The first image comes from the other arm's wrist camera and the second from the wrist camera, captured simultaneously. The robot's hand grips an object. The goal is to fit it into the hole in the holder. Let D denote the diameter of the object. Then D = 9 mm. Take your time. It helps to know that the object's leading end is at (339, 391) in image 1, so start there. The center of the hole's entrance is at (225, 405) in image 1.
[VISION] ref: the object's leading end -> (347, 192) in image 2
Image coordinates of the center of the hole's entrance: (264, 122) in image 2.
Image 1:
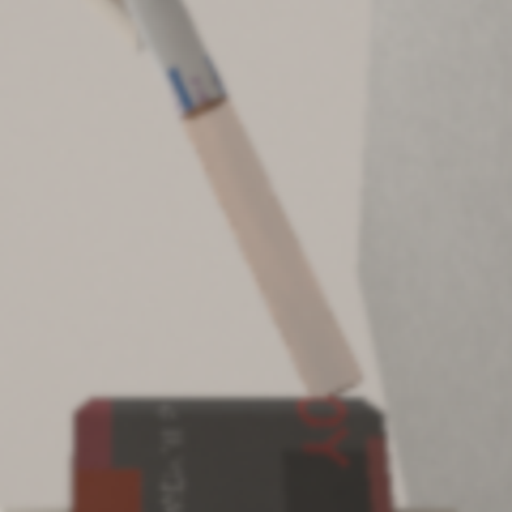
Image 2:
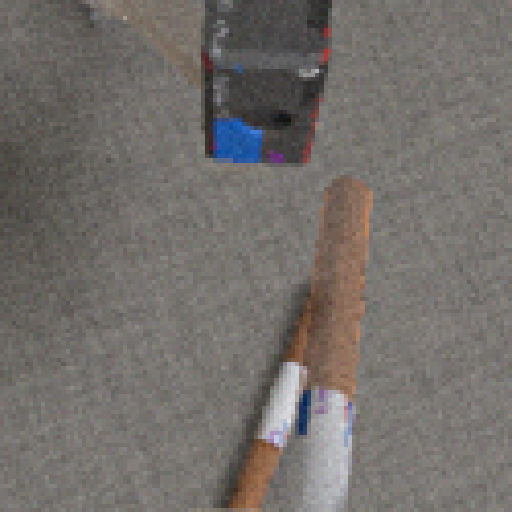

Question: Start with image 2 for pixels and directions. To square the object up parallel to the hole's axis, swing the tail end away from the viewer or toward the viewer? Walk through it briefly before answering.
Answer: If it were straight, the object would be seen about 66° from end-on
It's seen about 42° from end-on
Its tail end leans 66 - 42 = 24° toward the viewer, so its tip points away from the viewer
So: away

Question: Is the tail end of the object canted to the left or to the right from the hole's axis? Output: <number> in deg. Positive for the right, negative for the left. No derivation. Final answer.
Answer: -5

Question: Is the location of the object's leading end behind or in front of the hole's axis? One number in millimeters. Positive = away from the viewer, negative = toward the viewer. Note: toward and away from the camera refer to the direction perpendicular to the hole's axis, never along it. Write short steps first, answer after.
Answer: Image 2: tip at (347, 192), hole at (264, 122)
Image 1: tip at (339, 391), hole at (225, 405)
Let g be the gap along the axis, d the offset away from image 2's camera, and s the offset to the right in image 2
s ≈ 15.9 mm
In image 2 it looks 13.0 mm out along the axis: 0.88 g + 0.47 d - 0.02 s = 13.0
In image 1 it looks 17.8 mm across the axis (right is positive): 0.99 d - 0.16 s = 17.8
Solving: g = 4.2 mm, d = 20.5 mm
So: 20.5

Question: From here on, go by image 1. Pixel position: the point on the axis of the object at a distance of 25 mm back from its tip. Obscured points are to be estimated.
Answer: (269, 245)

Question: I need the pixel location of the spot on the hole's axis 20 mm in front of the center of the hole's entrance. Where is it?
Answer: (220, 264)

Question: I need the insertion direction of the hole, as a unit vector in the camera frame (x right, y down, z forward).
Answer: [0.00, 0.91, -0.41]

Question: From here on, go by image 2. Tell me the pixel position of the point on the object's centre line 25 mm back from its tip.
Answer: (337, 286)

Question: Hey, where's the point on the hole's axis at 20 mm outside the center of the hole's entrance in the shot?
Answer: (259, 224)

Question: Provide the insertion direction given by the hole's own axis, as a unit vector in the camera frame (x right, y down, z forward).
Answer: [0.06, -0.88, 0.48]

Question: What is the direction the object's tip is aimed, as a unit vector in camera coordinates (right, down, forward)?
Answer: [0.16, -0.60, 0.78]

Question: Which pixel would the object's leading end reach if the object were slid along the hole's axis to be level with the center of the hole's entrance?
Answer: (347, 173)

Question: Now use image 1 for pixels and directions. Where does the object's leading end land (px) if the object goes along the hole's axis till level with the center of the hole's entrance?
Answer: (341, 418)

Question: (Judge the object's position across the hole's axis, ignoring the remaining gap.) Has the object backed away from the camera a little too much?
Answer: Yes
